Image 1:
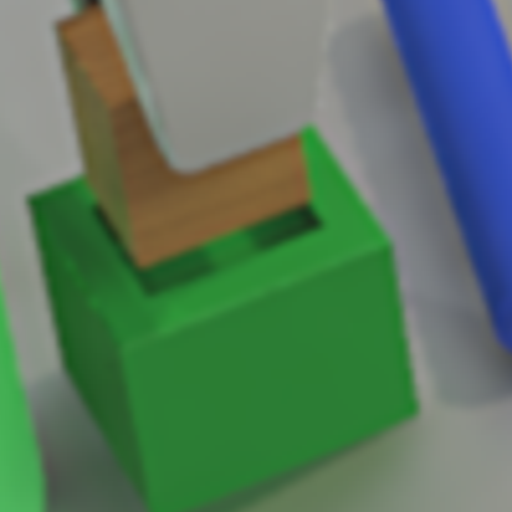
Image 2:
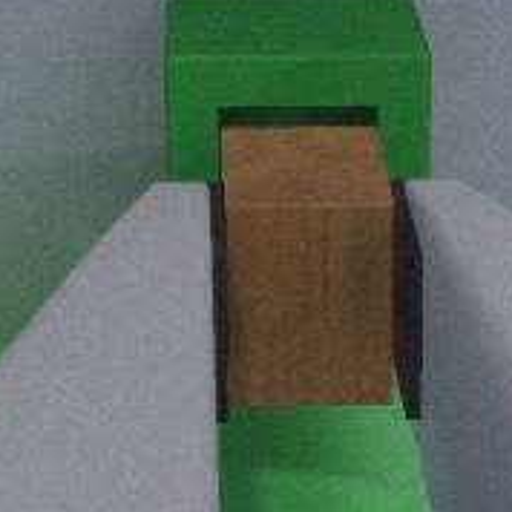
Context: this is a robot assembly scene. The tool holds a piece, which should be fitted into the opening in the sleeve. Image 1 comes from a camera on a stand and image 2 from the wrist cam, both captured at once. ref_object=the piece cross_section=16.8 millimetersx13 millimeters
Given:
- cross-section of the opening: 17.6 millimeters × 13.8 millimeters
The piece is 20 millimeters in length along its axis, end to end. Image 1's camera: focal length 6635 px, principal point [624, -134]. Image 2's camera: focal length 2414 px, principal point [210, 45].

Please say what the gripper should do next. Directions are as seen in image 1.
It's lined up and straight, so slide it straight in.
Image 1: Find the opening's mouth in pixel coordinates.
[207, 216]
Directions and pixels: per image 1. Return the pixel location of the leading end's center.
[198, 190]
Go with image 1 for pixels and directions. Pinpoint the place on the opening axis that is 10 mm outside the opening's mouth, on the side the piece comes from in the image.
[192, 137]
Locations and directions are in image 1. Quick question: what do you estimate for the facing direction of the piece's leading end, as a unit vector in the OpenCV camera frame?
[0.09, 0.74, 0.66]
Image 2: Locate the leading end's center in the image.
[298, 220]
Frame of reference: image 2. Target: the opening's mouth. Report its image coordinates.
[298, 203]
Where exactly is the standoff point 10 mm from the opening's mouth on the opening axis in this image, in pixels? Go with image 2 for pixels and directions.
[303, 243]
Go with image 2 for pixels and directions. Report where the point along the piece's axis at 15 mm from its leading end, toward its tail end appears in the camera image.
[306, 283]
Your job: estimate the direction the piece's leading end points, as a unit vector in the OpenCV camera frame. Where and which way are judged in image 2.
[-0.01, -0.27, 0.96]
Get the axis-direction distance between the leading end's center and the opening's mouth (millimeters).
3.4
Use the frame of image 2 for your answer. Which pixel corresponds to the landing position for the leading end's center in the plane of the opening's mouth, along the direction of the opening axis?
[296, 207]
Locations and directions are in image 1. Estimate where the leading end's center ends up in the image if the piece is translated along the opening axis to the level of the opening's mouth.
[203, 216]
